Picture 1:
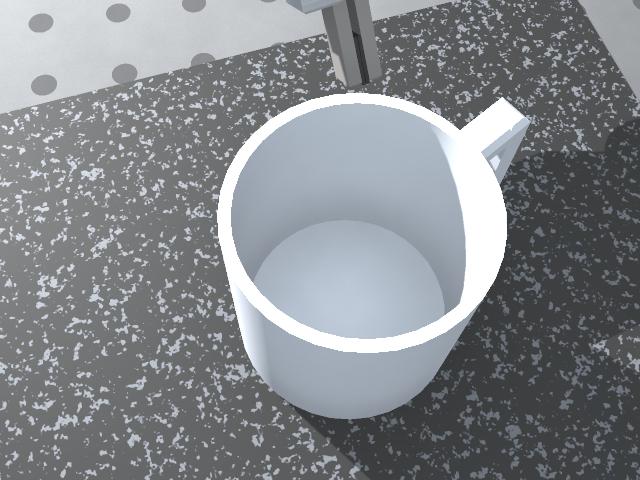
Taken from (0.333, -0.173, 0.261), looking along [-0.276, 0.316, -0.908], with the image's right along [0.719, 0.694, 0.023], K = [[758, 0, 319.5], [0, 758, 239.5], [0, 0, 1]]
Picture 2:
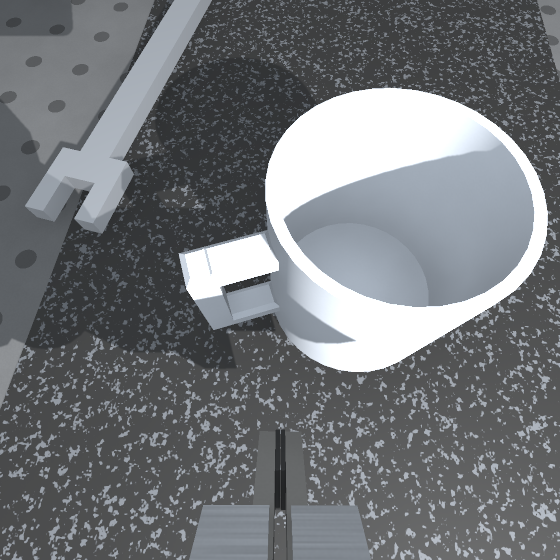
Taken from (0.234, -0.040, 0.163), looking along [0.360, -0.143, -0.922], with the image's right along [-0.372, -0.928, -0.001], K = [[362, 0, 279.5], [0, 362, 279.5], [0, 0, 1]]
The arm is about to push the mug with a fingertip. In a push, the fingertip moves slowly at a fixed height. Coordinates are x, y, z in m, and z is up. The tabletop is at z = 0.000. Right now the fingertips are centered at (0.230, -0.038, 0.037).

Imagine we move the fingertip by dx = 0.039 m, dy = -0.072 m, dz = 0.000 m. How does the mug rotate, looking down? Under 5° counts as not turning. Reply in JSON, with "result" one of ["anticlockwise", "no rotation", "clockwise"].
{"result": "anticlockwise"}
